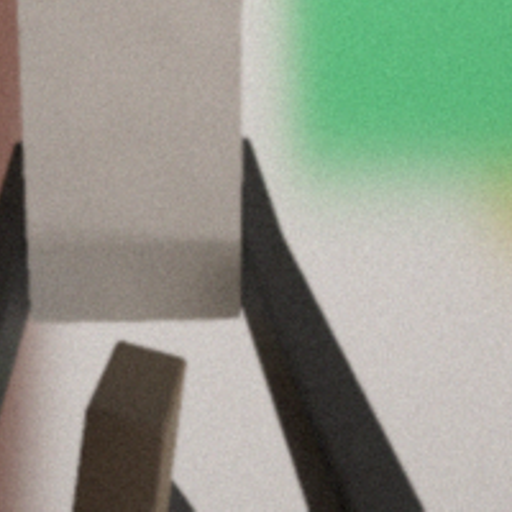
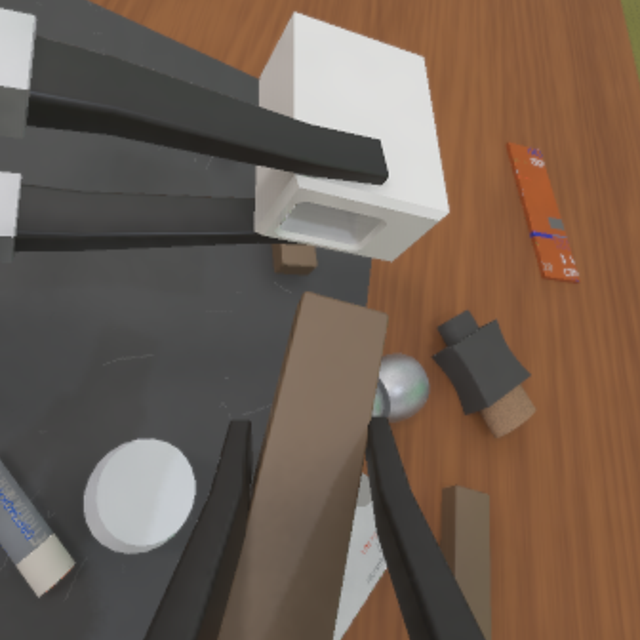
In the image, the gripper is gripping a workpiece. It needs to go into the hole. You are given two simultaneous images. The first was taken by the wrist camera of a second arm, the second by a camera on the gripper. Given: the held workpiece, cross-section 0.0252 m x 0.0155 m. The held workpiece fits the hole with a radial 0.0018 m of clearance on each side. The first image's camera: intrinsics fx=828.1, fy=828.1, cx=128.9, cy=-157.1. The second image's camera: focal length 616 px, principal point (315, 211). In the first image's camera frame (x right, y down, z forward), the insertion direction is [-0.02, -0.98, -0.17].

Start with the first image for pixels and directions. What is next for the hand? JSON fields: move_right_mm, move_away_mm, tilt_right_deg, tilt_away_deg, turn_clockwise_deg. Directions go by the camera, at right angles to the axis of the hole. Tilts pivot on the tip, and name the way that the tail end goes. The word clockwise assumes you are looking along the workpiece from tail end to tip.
{"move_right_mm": -2.8, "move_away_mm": -1.0, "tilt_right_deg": 9, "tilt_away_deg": 11, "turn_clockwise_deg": 14}

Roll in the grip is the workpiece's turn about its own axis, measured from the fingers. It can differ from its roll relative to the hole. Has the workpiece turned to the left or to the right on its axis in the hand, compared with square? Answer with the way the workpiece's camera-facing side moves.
Right
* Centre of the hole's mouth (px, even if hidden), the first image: (122, 251)
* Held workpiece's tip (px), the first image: (139, 380)
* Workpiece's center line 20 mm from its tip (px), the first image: (126, 482)
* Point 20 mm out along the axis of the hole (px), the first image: (124, 343)
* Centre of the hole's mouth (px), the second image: (330, 227)
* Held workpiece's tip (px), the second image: (341, 309)
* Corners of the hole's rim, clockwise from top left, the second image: (301, 203), (384, 222), (356, 249), (277, 233)
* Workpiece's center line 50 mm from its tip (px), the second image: (302, 493)
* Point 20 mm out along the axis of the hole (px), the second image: (333, 284)
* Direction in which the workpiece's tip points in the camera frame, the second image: [0.22, -0.85, 0.48]
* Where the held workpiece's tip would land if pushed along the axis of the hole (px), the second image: (337, 224)
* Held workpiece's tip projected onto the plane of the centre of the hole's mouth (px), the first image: (137, 247)

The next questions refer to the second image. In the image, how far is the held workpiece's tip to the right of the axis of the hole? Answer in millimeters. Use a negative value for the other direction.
2.2

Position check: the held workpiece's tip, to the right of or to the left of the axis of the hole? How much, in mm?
Right, 2.2 mm
